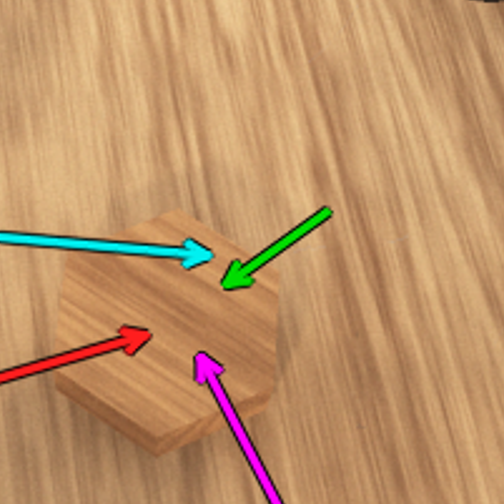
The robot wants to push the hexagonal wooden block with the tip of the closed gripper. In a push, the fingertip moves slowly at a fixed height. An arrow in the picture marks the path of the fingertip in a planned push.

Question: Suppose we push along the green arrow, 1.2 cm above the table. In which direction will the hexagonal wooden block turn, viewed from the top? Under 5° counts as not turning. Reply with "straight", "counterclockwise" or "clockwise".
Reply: straight
